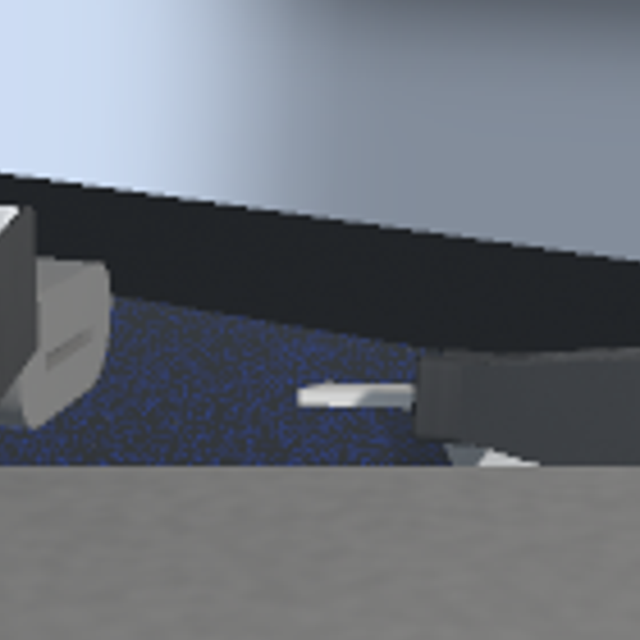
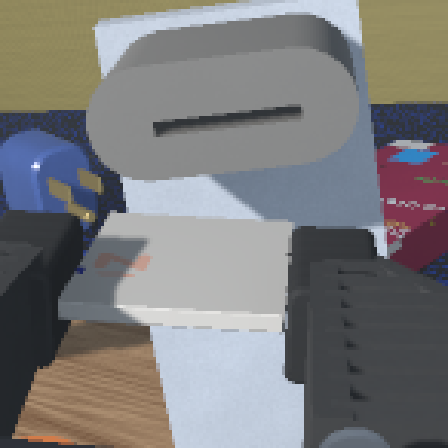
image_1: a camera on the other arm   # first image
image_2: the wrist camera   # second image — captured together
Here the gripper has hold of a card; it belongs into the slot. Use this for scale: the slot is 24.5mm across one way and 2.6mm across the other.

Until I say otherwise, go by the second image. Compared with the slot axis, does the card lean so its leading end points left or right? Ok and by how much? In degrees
Right, 1 degree

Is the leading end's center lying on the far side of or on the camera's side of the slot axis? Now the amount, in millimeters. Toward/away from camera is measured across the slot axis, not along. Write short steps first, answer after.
The second image: leading end at [201, 224], slot at [227, 120]
The first image: leading end at [312, 393], slot at [70, 347]
Let g be the gap along the axis, d the offset away from the second image's camera, and s the offset to the right in the second image
s ≈ 0.1 mm
In the second image it looks 14.2 mm out along the axis: 0.29 g + 0.96 d = 14.2
In the first image it looks 35.9 mm out along the axis: 0.96 g - 0.05 d + 0.27 s = 35.9
Solving: g = 37.5 mm, d = 3.4 mm
Answer: Far side, 3.4 mm

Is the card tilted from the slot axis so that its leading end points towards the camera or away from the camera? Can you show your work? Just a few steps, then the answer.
If it were straight, the card would be seen about 23° from end-on
It's seen about 19° from end-on
Its rear end leans 23 - 19 = 4° towards the camera, so its leading end points away from the camera
Answer: Away

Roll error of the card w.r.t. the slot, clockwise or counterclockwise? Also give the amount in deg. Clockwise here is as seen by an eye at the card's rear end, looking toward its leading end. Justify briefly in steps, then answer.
Across its leading end, its midline runs from [111, 219] to [292, 228]
Matched to the slot, that would run from [112, 233] to [291, 214]
So it's rolled about 10° clockwise
Answer: Clockwise, 10 degrees
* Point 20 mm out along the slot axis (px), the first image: [200, 359]
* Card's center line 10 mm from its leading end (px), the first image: [380, 395]
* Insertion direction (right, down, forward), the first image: [-0.99, -0.07, 0.14]
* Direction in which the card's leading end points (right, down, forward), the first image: [-0.99, 0.00, 0.15]
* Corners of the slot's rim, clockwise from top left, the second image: [152, 122], [300, 104], [302, 119], [155, 137]
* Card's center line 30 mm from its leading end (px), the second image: [172, 311]
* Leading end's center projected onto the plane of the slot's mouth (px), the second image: [223, 140]
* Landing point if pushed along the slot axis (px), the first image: [67, 369]
